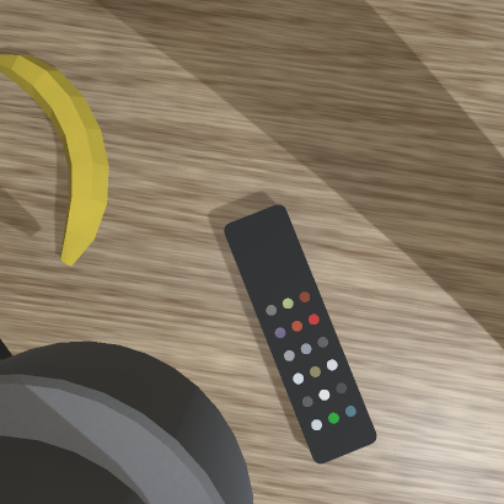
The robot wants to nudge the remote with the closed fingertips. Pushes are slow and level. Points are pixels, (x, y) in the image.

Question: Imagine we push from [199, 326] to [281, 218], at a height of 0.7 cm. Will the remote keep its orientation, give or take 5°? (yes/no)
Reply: no
